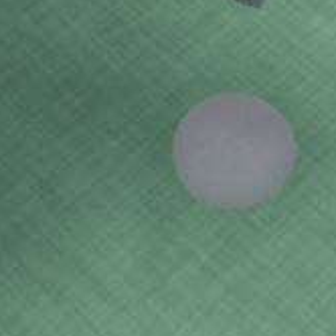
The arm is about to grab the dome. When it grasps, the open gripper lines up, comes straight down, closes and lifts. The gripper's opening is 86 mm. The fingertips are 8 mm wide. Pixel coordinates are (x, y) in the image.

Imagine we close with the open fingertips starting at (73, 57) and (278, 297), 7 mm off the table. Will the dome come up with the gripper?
No
